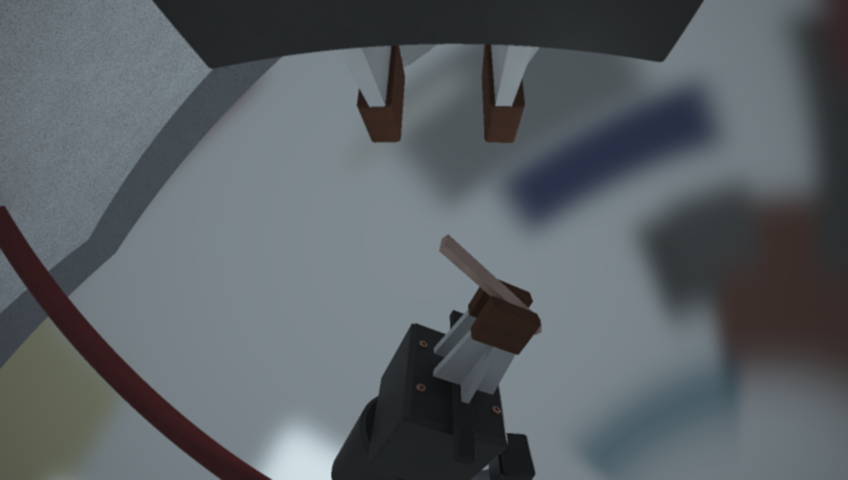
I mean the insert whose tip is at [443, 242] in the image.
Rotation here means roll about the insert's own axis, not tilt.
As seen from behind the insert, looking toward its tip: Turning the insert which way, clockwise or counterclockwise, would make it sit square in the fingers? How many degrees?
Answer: 14° clockwise
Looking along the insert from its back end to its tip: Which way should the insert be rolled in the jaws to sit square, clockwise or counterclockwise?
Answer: clockwise
